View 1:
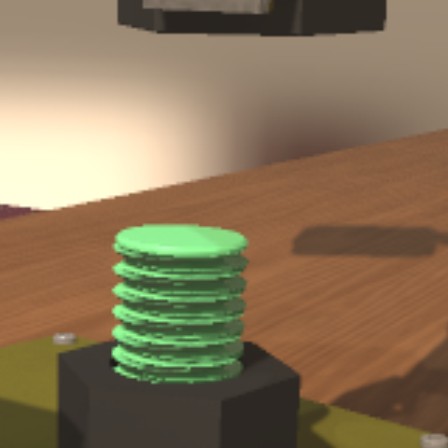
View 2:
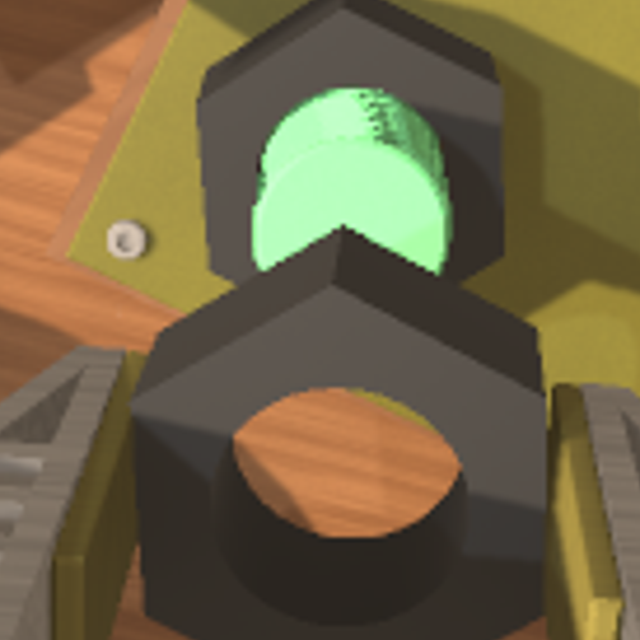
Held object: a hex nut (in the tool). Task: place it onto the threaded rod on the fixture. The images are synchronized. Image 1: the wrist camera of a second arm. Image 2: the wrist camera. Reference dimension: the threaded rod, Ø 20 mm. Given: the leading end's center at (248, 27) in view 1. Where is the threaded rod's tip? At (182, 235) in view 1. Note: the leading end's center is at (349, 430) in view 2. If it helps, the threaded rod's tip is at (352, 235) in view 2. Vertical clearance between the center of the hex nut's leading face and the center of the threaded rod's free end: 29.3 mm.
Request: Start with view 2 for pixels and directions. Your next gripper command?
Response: Tilt the hex nut's tail end 3° right, pivoting on its leading end. Move the hex nut 8 mm to the near side. Then guide it straight on.
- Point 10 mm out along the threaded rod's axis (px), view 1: (184, 165)
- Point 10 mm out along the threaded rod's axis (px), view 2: (352, 267)
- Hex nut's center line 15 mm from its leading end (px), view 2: (340, 500)
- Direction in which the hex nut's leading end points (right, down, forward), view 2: [0.09, -0.35, 0.93]
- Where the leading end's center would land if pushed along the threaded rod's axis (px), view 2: (349, 316)
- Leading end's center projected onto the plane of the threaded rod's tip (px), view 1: (238, 240)
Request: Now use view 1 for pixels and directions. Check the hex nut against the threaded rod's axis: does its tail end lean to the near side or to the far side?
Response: Near side
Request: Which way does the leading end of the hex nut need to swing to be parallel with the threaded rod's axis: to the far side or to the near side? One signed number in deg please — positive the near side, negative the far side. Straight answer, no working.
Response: +2
